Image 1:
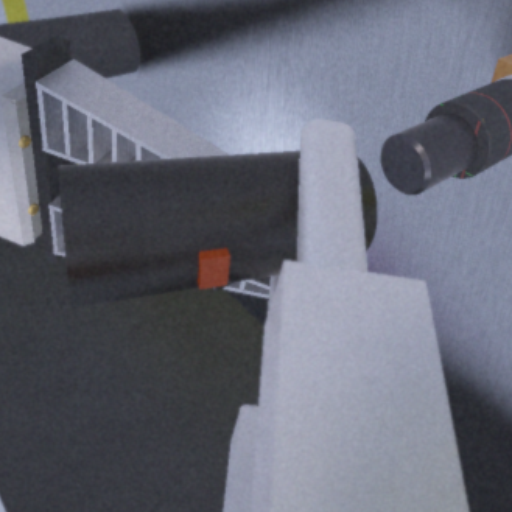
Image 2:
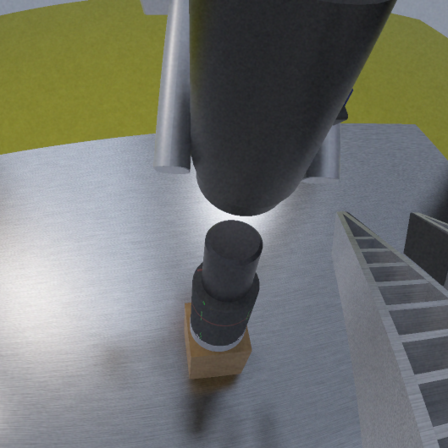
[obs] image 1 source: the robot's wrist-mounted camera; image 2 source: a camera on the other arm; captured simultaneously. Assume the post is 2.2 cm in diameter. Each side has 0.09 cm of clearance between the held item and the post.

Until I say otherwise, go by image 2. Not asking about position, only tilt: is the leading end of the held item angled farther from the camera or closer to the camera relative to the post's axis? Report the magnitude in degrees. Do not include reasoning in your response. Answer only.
20 degrees farther
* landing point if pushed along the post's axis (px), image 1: (412, 173)
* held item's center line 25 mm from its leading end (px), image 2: (254, 128)
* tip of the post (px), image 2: (234, 239)
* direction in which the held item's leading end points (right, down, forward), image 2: [-0.03, 0.34, 0.94]
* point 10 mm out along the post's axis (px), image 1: (382, 175)
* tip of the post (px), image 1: (401, 166)
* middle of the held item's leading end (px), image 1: (352, 204)
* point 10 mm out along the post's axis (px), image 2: (237, 221)
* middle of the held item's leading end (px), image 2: (243, 172)
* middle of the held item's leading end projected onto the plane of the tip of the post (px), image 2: (233, 229)
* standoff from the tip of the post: 28.8 mm
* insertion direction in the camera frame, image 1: [0.74, -0.34, 0.59]
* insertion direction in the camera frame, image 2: [-0.06, 0.64, 0.76]
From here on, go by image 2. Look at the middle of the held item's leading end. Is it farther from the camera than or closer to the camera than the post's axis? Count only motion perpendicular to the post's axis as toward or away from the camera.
farther
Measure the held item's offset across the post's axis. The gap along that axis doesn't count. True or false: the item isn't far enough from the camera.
False
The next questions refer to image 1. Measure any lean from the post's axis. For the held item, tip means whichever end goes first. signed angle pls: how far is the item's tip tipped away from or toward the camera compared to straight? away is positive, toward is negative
-10°
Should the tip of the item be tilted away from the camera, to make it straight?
Yes
